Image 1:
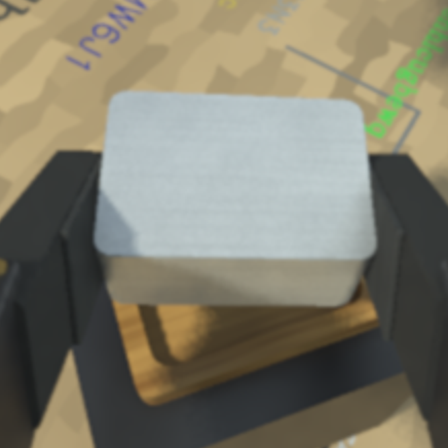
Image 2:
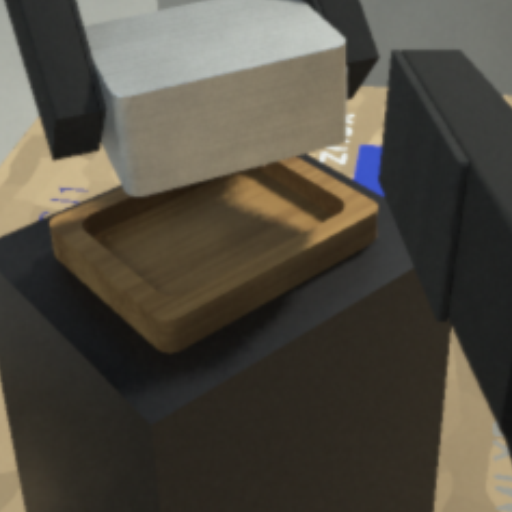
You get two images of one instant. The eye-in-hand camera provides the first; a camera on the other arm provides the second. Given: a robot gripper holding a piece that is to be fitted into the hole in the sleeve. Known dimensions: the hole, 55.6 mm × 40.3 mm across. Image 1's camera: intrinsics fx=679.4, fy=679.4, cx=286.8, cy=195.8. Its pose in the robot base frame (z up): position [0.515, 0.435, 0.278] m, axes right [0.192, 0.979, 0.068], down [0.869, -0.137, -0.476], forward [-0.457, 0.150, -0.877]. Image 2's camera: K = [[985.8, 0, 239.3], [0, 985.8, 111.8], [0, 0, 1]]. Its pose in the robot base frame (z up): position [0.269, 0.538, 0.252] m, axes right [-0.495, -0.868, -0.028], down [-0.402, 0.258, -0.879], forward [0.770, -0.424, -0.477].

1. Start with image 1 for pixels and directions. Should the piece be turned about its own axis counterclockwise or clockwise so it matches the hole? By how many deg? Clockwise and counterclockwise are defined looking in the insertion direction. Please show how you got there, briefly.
Across its bottom, its midline runs from (115, 225) to (346, 229)
Matched to the hole, that would run from (118, 260) to (338, 197)
So it's rolled about 19° clockwise
Answer: Counterclockwise, 19 degrees

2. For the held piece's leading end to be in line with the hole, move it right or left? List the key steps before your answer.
Bottom at (233, 227), hole at (240, 262)
Gap along the axis ≈ 22.5 mm
Pushed straight in, it lands at (233, 265)
Its miss has a component of 7.0 px left
Scale that way ≈ 3.89 px/mm
Offset = 7.0 / 3.89 = 1.8 mm
Answer: Right

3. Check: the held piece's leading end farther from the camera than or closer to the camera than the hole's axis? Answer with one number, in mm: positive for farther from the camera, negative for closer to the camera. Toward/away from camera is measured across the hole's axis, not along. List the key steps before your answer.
Image 1: bottom at (233, 227), hole at (240, 262)
Image 2: bottom at (216, 130), hole at (214, 213)
Let g be the gap along the axis, d the offset away from image 1's camera, and s the offset to the right in image 1
s ≈ -1.8 mm
In image 1 it looks 7.9 mm out along the axis: 0.39 g + 0.92 d + 0.01 s = 7.9
In image 2 it looks 19.4 mm out along the axis: 0.83 g - 0.54 d - 0.17 s = 19.4
Solving: g = 22.4 mm, d = -0.9 mm
Answer: -0.9

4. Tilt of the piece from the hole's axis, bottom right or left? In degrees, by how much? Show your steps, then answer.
Bottom at (233, 227)
20 mm back along its center line: (237, 183)
If it were straight, that would be at (232, 184)
The difference has a component of 4.5 px right
At about 4.95 px/mm, that's 4.5 / 4.95 = 0.9 mm
Its rear end leans asin(0.9 / 20) = 3° that way, so its bottom points left
Answer: Left, 3 degrees

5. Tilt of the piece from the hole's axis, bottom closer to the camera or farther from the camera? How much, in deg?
Closer, 1 degree
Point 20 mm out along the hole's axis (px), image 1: (240, 228)
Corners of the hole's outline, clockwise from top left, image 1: (114, 227), (311, 169), (369, 298), (156, 372)
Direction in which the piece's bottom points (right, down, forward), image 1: [-0.11, 0.49, 0.87]
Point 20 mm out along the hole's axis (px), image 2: (211, 143)
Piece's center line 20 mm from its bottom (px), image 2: (209, 55)
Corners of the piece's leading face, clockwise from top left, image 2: (89, 120), (288, 73), (352, 141), (129, 200)
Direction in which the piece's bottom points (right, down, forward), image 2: [0.07, 0.86, 0.50]
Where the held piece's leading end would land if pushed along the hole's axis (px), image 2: (220, 210)

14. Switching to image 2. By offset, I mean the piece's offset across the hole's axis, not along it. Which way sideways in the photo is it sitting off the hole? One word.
right
